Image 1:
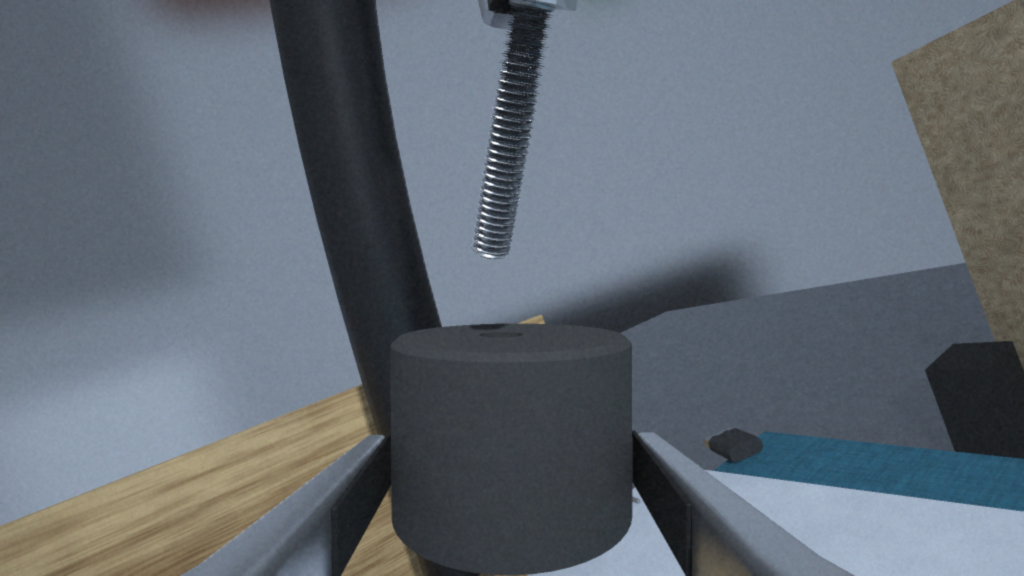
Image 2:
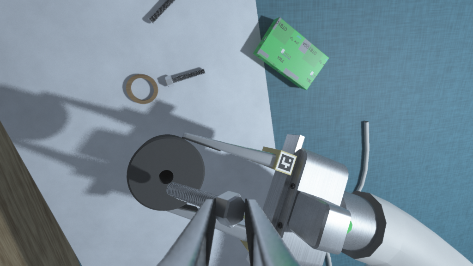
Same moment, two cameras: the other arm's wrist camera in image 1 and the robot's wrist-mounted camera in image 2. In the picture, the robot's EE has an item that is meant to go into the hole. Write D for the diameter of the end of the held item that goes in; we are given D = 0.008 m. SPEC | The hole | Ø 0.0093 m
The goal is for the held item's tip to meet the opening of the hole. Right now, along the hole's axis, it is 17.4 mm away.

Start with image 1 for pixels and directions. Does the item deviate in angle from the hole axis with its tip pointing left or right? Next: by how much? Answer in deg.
9 degrees left

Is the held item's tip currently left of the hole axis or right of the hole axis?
left

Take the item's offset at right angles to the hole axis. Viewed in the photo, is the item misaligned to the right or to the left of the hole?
Left

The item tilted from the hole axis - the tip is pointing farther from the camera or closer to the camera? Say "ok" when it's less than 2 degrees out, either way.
farther

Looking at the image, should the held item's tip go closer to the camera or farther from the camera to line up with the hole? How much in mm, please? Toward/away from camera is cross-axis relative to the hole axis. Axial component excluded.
3.9 mm farther
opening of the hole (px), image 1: [501, 334]
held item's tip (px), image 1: [490, 251]
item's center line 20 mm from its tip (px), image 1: [506, 153]
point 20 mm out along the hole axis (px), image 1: [500, 240]
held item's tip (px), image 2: [172, 188]
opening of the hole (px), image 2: [166, 176]
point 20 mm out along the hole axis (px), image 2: [166, 184]
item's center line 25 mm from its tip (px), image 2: [197, 197]
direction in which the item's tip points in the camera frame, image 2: [-0.73, 0.01, 0.68]
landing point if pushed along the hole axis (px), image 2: [171, 181]
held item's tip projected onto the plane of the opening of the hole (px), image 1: [490, 337]

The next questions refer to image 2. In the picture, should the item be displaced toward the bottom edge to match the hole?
No

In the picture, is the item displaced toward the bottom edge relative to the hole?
Yes
